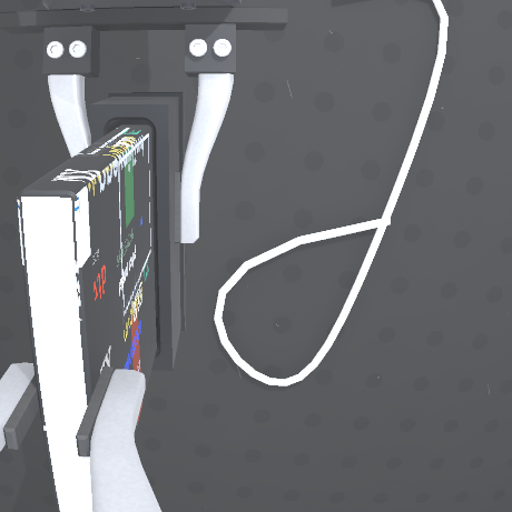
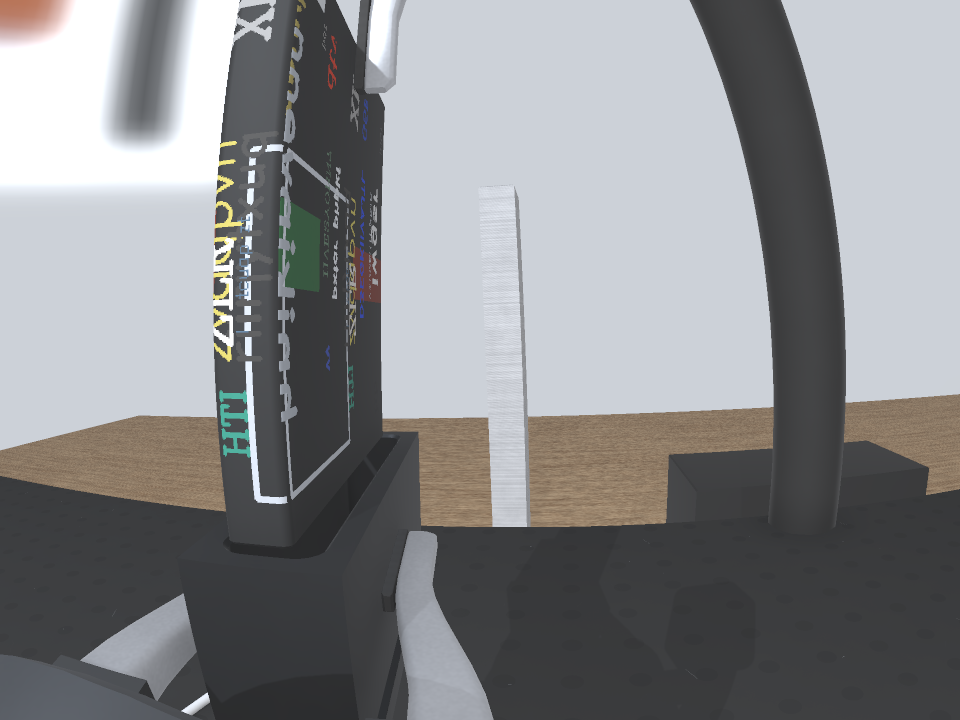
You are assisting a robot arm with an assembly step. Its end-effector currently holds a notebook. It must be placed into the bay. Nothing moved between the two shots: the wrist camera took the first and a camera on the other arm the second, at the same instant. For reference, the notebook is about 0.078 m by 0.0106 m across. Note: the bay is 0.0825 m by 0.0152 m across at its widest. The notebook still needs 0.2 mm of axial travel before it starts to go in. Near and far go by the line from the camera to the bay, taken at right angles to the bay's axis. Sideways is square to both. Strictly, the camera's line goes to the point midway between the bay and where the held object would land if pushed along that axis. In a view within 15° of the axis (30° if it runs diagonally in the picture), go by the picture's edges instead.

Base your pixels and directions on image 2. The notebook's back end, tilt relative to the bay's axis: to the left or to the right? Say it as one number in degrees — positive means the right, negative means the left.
0
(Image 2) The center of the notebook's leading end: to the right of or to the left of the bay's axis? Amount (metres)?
0.0020 m left
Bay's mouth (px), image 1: x=132, y=246
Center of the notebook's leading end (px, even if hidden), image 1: x=137, y=244
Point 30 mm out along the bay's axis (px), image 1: x=115, y=279
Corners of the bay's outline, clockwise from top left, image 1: x=105, y=119, x=153, y=119, x=158, y=358, x=115, y=356
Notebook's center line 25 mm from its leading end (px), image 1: x=124, y=271
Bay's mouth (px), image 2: x=337, y=475
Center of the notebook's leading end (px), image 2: x=327, y=474
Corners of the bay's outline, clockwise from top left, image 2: x=219, y=549, x=347, y=434, x=400, y=435, x=316, y=558
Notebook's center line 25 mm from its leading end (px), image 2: x=323, y=356
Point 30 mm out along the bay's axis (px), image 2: x=332, y=332
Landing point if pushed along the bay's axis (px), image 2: x=328, y=475
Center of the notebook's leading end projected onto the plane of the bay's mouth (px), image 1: x=137, y=244
